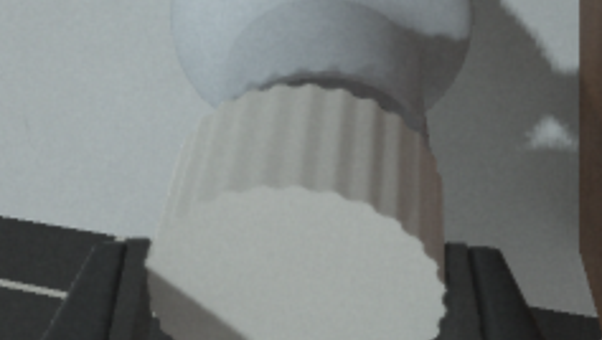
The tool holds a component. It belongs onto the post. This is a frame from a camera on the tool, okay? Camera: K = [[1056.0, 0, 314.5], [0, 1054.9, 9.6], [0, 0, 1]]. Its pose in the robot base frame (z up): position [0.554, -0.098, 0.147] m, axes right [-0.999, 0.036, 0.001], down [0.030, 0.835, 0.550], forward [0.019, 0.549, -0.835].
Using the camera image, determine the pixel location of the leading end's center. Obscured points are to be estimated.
(307, 191)
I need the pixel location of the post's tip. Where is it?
(323, 159)
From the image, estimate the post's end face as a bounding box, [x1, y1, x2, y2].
[220, 77, 425, 232]
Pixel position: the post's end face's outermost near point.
(323, 77)
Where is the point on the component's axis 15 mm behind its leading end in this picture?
(294, 288)
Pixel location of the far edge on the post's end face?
(323, 233)
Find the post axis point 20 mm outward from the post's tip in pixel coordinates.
(324, 284)
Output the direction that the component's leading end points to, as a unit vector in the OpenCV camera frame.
[0.09, -0.55, 0.83]
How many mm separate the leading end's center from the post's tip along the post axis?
5.4 mm
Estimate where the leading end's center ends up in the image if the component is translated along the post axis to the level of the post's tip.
(307, 161)
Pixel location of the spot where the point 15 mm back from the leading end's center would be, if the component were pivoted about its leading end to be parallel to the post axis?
(307, 289)
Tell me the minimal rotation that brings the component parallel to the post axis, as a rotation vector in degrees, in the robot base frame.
[0, -5, 0]
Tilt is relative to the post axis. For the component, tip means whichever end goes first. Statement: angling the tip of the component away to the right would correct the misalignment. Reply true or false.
false
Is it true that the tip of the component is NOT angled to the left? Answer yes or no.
yes
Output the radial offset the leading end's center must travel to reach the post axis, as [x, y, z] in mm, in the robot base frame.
[-1.9, -0.2, 0.0]
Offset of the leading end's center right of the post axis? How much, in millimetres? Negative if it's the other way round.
-1.9
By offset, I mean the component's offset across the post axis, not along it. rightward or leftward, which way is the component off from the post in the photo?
leftward
